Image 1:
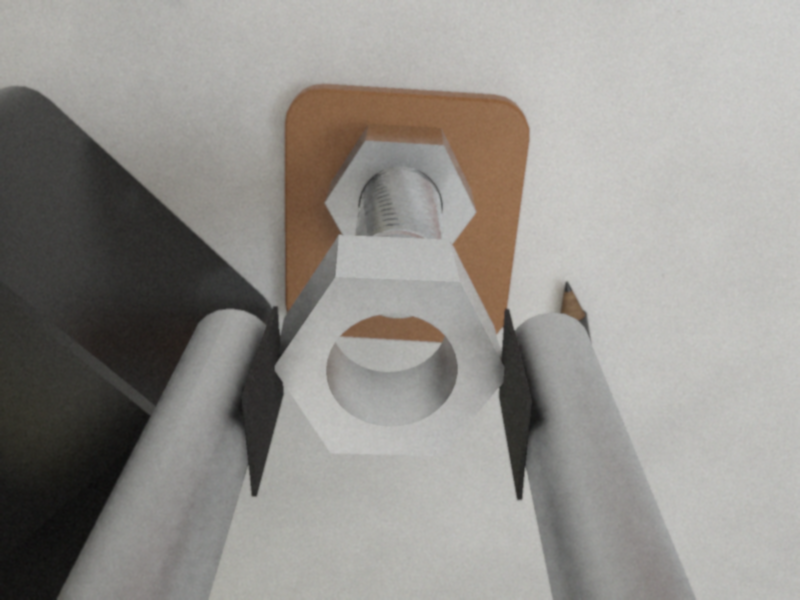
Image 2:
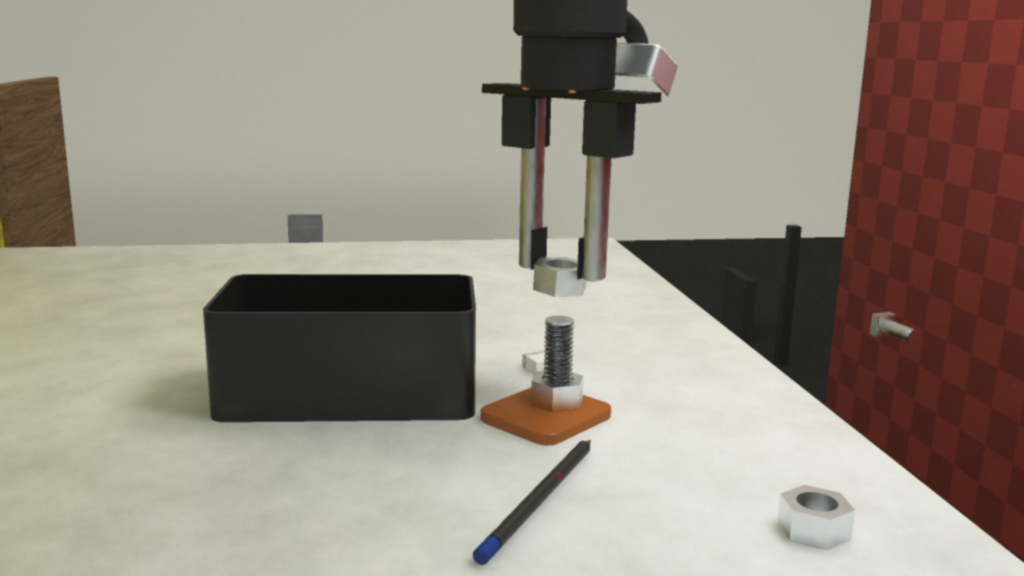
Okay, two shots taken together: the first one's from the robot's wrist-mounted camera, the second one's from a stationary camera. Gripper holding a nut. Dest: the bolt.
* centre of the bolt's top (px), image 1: (397,276)
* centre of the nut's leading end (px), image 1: (389,321)
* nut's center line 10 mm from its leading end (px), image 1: (390,349)
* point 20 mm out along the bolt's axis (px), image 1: (395,323)
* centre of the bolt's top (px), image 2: (559,319)
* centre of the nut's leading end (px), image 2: (559,289)
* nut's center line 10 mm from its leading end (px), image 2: (560,274)
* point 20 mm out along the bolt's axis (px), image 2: (560,289)
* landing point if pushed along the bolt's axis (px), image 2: (558,318)
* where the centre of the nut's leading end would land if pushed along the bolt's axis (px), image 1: (391,274)
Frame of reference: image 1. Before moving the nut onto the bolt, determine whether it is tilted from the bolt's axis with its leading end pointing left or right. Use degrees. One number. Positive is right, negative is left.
-3
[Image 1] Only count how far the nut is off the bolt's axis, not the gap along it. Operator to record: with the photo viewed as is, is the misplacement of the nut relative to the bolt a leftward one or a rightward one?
Leftward
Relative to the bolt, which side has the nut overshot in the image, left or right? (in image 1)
Left
